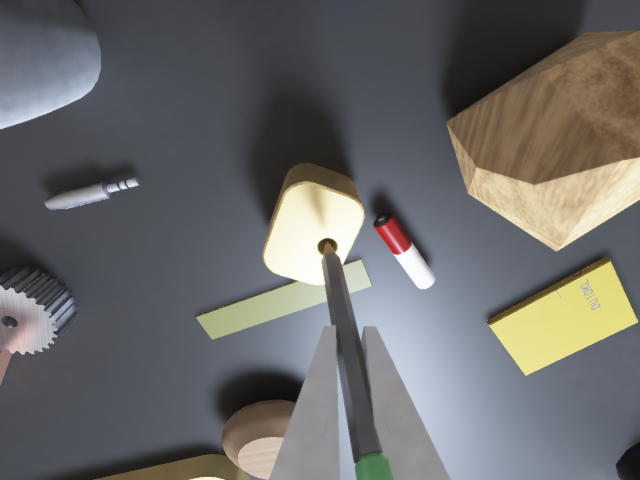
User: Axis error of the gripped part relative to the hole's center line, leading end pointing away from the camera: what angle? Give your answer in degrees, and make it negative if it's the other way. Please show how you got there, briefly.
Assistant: If it were straight, the gripped part would be seen about 29° from end-on
It's seen about 35° from end-on
Its tail end leans 35 - 29 = 6° farther from the camera, so its leading end points closer to the camera
So: -6

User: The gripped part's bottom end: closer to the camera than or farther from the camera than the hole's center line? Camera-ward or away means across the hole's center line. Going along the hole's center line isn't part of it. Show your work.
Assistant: Leading end at (326, 241), hole at (327, 247)
Gap along the axis ≈ 2.7 mm
Pushed straight in, it lands at (326, 238)
Its miss has a component of 8.7 px closer to the camera
Scale that way ≈ 2.13 px/mm
Offset = 8.7 / 2.13 = 4.1 mm
So: Closer
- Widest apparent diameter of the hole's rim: 20 px
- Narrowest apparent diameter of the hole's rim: 17 px
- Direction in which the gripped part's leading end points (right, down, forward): [-0.10, -0.53, 0.84]
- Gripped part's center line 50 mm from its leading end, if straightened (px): (335, 331)
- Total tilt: 7 degrees
